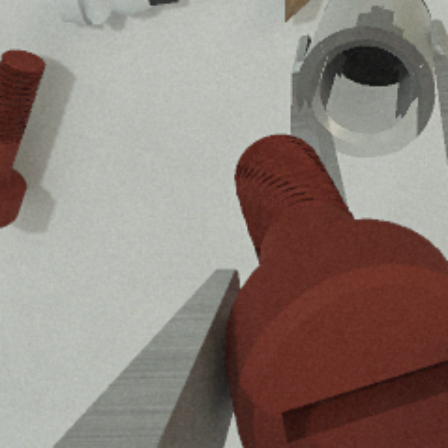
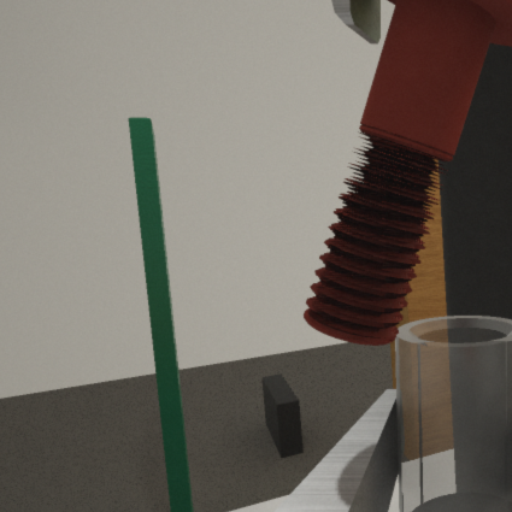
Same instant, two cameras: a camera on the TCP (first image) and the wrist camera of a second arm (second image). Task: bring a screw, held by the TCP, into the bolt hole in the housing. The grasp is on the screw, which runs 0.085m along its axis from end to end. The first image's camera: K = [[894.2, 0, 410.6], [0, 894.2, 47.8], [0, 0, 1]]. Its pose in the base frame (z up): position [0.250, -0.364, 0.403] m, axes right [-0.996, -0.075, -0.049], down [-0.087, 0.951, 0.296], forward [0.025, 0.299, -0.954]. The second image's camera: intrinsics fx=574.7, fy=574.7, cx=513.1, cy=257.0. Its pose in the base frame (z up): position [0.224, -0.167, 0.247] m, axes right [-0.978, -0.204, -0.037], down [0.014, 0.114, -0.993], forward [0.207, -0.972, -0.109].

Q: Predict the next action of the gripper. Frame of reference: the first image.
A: Tilt the screw's rear end 17° left and 8° away from the camera, pivoting on its leading end. Shift the screw 14.1 mm right and 22.7 mm toward the camera. Then guide it straight in.

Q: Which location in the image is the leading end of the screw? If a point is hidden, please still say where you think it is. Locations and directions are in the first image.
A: (277, 173)

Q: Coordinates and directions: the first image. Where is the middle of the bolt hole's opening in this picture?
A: (365, 93)

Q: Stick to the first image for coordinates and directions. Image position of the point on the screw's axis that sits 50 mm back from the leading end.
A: (323, 278)

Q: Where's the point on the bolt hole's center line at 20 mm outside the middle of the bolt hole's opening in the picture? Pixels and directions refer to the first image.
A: (359, 127)

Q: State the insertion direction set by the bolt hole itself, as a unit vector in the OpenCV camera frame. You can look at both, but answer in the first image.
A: [0.01, -0.29, 0.96]

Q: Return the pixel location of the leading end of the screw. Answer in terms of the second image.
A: (349, 328)

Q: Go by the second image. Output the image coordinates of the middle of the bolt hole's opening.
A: (462, 329)

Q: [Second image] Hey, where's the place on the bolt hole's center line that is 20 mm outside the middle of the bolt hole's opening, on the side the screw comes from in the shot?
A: (461, 244)

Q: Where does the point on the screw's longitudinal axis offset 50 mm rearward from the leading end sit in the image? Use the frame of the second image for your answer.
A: (422, 94)

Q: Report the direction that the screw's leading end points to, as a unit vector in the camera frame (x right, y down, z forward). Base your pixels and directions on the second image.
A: [-0.31, 0.94, 0.10]

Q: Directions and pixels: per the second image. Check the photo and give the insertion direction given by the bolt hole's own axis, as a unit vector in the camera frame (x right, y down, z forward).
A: [0.00, 0.99, 0.11]

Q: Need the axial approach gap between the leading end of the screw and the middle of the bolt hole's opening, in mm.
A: 3.9 mm

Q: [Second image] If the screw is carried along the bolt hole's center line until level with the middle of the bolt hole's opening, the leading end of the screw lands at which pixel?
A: (350, 346)

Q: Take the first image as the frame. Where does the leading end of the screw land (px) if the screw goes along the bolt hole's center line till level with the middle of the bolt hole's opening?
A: (279, 166)
